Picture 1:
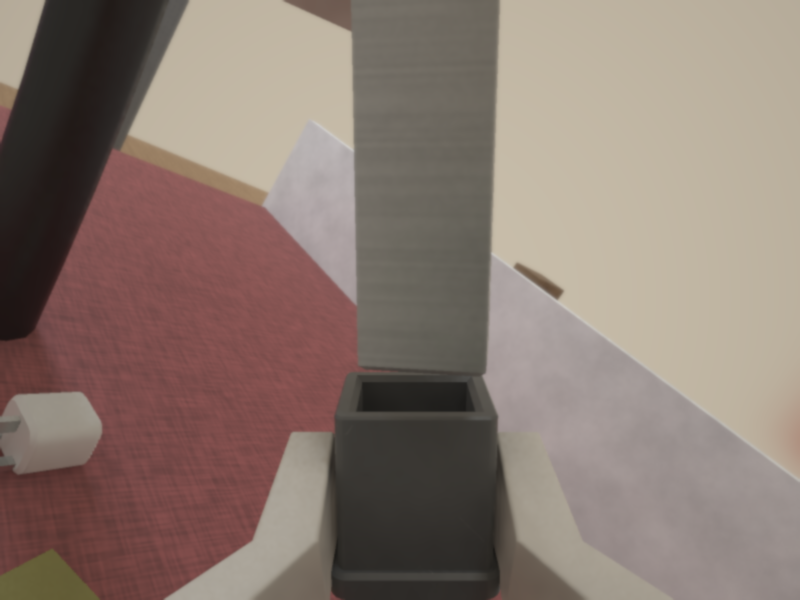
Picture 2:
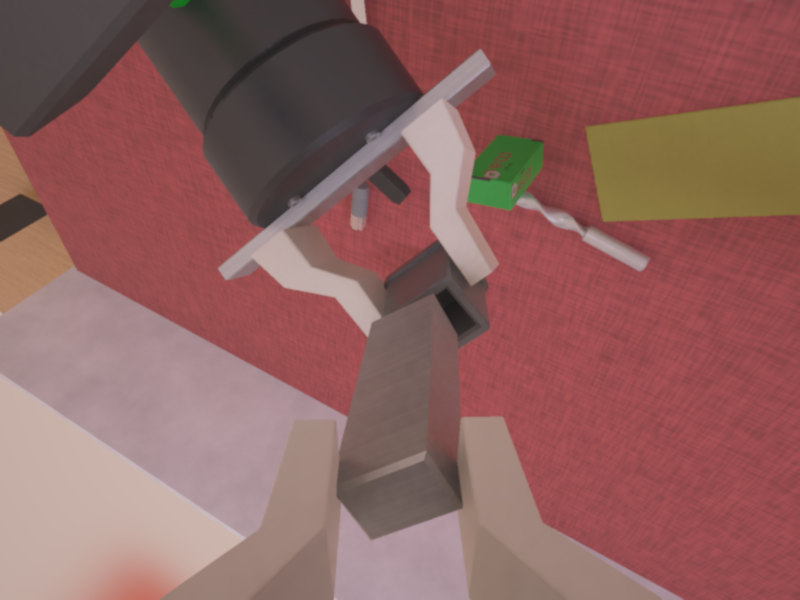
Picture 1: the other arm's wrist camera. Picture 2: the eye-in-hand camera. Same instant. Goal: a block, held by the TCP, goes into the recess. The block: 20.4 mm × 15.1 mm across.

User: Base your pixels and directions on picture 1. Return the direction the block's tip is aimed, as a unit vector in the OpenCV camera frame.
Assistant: [0.00, 0.98, 0.21]

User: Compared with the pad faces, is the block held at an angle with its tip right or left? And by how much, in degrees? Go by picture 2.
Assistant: right, 6°

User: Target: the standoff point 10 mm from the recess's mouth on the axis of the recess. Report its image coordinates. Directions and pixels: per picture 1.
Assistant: [415, 340]

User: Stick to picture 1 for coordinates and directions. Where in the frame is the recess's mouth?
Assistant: [415, 391]

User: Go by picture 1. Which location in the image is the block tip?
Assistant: [427, 360]

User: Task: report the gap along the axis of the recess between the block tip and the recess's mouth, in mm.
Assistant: 8.6 mm

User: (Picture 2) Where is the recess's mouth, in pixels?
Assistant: [434, 326]

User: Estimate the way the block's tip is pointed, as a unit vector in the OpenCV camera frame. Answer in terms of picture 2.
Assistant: [0.07, -0.43, 0.90]

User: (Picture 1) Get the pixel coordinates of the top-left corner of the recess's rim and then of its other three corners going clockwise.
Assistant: [362, 376], [466, 376], [476, 409], [355, 409]

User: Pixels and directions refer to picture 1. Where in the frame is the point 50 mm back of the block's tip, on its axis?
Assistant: [429, 46]

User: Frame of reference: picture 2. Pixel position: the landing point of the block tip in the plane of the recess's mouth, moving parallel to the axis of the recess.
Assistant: [416, 313]

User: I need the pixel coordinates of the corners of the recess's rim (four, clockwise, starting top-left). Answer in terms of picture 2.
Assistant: [392, 326], [446, 289], [476, 326], [423, 360]

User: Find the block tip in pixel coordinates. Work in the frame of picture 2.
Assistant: [414, 327]

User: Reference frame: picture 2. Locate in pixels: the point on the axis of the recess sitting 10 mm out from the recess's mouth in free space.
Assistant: [433, 342]

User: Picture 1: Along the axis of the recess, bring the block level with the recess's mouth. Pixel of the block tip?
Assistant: [426, 406]

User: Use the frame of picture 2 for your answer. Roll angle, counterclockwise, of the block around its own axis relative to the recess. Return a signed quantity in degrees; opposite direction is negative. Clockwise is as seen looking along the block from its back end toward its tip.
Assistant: -10

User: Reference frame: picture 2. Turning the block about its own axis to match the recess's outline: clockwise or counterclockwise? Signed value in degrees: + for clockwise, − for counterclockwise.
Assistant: -10

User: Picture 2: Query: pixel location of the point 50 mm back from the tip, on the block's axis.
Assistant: [403, 439]

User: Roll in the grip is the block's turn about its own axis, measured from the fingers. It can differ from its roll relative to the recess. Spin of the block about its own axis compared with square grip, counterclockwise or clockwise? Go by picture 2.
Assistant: counterclockwise

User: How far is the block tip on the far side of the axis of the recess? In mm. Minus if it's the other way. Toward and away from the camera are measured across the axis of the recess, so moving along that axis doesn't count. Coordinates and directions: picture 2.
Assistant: -3.9

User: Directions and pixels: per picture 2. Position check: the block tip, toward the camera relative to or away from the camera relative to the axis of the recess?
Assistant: toward

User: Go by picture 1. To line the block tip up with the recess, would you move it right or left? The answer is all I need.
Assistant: left

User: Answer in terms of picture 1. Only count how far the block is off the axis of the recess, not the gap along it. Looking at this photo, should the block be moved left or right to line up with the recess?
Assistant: It should be moved left.

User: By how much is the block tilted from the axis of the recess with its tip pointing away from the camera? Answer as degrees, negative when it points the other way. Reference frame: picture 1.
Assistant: 0
